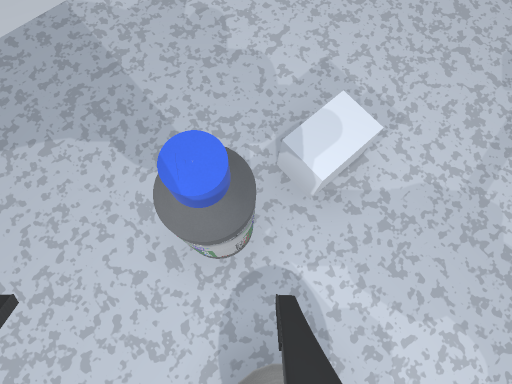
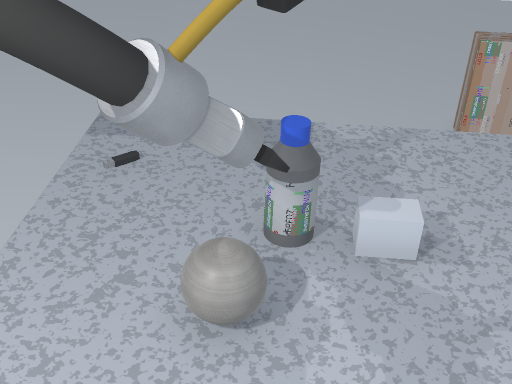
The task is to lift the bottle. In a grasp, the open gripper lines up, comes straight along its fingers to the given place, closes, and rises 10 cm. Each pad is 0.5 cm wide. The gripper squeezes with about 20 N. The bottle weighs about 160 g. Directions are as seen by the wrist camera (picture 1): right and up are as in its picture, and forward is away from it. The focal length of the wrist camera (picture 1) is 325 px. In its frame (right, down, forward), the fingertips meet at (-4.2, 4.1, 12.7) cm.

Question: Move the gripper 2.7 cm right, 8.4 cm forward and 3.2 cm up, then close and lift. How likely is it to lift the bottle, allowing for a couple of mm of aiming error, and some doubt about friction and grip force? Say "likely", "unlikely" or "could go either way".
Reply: likely
